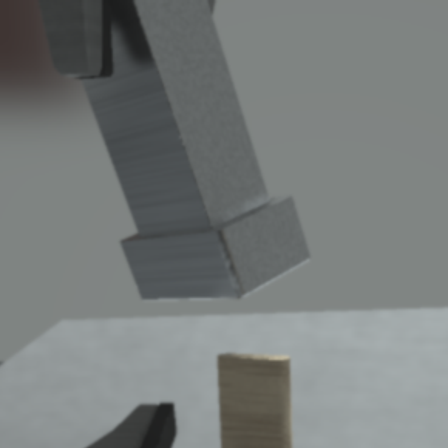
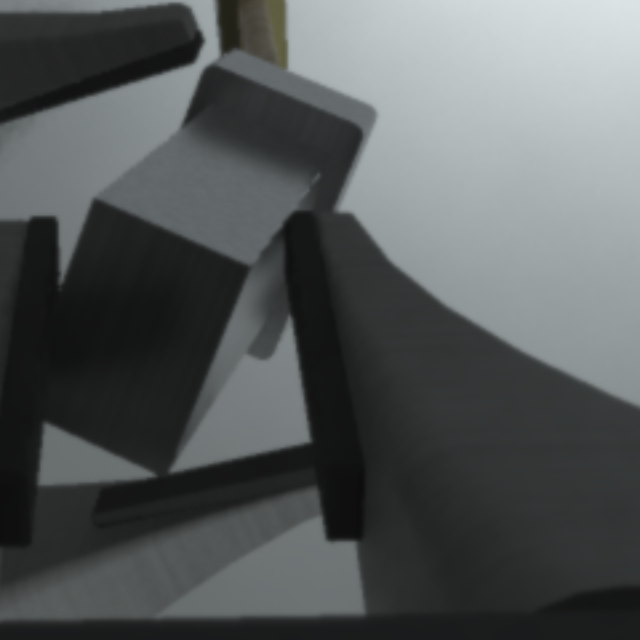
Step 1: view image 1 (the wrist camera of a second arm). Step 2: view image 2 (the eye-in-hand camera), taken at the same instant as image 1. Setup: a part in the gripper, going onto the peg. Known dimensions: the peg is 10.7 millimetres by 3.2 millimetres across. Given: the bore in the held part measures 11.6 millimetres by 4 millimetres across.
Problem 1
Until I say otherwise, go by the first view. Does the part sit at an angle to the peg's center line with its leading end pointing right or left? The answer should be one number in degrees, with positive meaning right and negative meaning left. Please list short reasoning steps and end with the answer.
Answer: Leading end at [224, 280]
30 mm back along its center line: [146, 52]
If it were straight, that would be at [215, 44]
The difference has a component of 67.3 px left
At about 8.09 px/mm, that's 67.3 / 8.09 = 8.3 mm
Its rear end leans asin(8.3 / 30) = 16° that way, so its leading end points right
Answer: 16

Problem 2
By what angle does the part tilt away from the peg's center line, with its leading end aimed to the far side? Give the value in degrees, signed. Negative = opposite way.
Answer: 8

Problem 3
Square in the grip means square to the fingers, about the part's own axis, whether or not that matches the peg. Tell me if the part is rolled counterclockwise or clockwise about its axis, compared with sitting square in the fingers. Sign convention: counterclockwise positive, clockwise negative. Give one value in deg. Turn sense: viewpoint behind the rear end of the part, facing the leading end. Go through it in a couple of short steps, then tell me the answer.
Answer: Across its leading end, its midline runs from [187, 300] to [259, 261]
Square in the fingers, that would run from [202, 298] to [245, 263]
So it's rolled about 22° clockwise
Answer: -22

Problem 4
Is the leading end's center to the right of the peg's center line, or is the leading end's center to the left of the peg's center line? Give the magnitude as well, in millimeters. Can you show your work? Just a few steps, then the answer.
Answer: Leading end at [224, 280], peg at [253, 356]
Gap along the axis ≈ 10.6 mm
Pushed straight on, it lands at [228, 358]
Its miss has a component of 25.1 px left
Scale that way ≈ 7.31 px/mm
Offset = 25.1 / 7.31 = 3.4 mm
Answer: left, 3.4 mm

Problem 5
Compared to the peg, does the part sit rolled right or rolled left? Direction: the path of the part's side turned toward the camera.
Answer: left
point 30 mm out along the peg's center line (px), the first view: [245, 131]
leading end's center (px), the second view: [258, 190]
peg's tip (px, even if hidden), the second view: [277, 169]
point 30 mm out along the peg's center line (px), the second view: [303, 326]
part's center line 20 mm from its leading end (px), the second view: [206, 251]
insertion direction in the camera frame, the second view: [0.01, -0.39, 0.92]
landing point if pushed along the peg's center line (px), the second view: [252, 143]

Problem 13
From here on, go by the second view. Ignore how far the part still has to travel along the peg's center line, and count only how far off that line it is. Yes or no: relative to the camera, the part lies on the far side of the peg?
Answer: No

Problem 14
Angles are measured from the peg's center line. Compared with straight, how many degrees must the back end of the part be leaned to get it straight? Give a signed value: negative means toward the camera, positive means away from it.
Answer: +13°

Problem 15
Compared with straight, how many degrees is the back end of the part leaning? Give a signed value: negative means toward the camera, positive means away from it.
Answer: -13°
